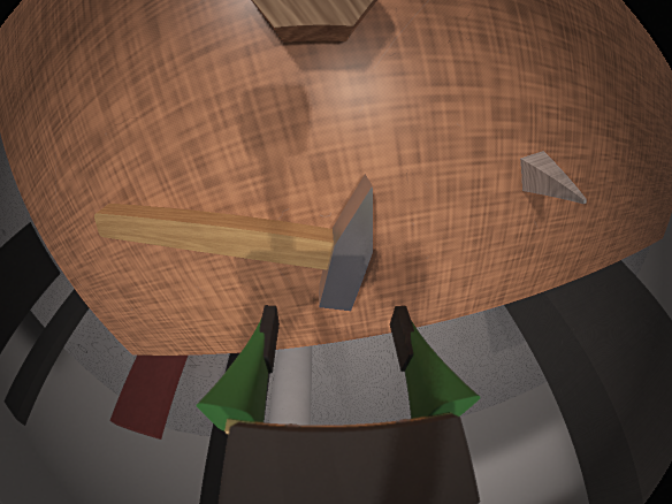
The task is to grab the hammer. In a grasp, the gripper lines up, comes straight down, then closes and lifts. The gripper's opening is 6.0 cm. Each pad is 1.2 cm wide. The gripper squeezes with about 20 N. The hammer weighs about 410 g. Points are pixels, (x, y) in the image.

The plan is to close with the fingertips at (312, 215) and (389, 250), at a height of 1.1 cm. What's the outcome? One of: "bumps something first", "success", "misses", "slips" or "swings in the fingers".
success
